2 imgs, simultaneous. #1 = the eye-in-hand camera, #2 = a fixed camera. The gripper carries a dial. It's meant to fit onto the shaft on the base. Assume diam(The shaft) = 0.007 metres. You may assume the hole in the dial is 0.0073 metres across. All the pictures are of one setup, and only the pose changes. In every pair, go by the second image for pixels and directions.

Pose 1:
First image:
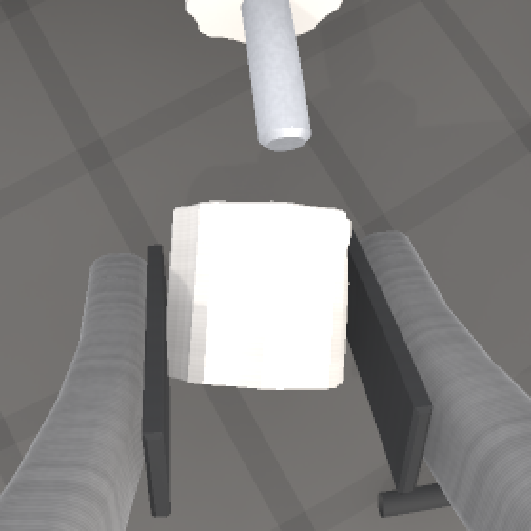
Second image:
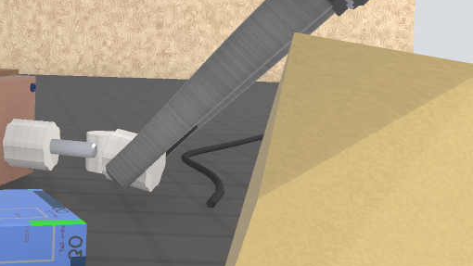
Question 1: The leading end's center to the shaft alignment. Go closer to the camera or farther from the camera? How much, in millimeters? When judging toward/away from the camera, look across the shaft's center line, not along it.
3.9 mm farther
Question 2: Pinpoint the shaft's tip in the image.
(95, 150)
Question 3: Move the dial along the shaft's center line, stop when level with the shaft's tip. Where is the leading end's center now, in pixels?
(92, 151)

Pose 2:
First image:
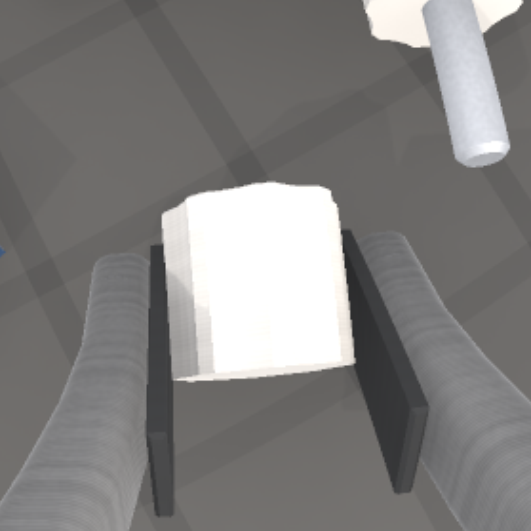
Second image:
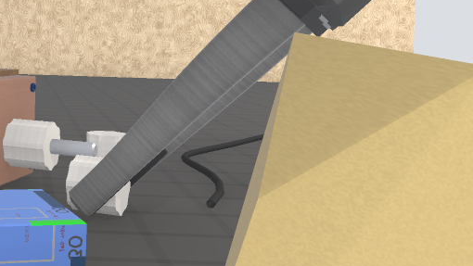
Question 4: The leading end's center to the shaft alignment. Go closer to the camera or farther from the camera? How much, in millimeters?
26.4 mm farther
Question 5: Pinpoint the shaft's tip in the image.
(95, 150)
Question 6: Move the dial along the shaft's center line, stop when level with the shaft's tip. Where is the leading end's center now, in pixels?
(73, 181)

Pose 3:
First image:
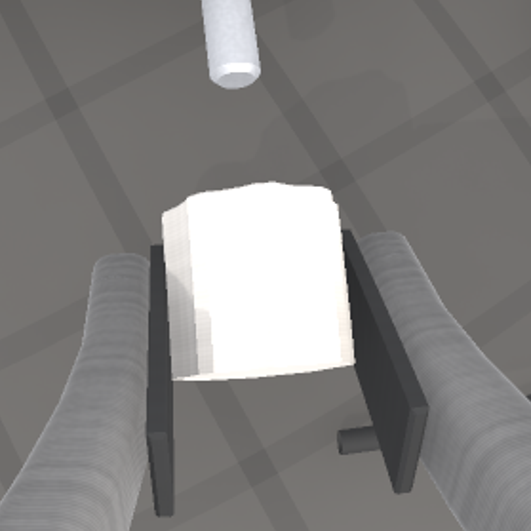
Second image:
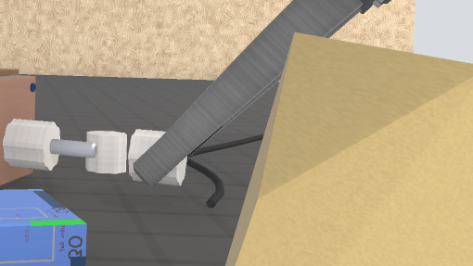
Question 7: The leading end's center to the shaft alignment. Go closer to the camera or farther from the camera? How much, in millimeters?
0.0 mm
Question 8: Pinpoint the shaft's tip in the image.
(95, 150)
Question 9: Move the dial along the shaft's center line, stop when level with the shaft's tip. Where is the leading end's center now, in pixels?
(95, 150)
